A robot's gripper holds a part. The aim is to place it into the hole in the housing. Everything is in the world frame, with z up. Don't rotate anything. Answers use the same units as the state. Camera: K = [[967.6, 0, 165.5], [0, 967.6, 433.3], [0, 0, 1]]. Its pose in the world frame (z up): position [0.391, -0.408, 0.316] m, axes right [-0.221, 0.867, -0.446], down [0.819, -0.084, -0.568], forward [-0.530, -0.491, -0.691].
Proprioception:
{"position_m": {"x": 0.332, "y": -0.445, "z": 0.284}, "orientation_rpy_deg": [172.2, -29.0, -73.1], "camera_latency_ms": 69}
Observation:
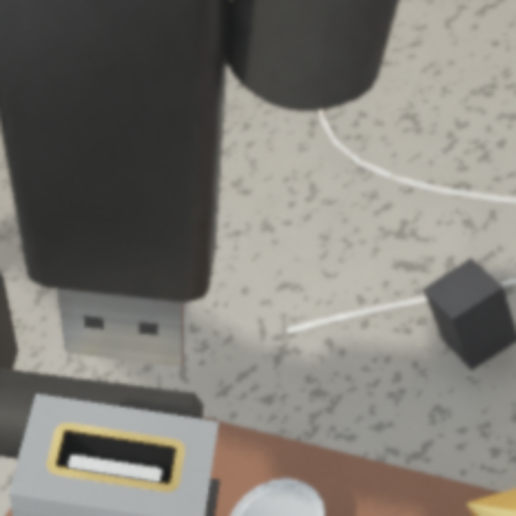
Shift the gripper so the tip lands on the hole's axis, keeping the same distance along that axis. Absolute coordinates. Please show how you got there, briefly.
Now at {"x": 0.332, "y": -0.445, "z": 0.284}
Move by {"x": 0.008, "y": 0.001, "z": 0.000}
x: 0.332 + 0.008 = 0.340
y: -0.445 + 0.001 = -0.444
z: 0.284 + 0.000 = 0.284
Final answer: {"x": 0.340, "y": -0.444, "z": 0.284}
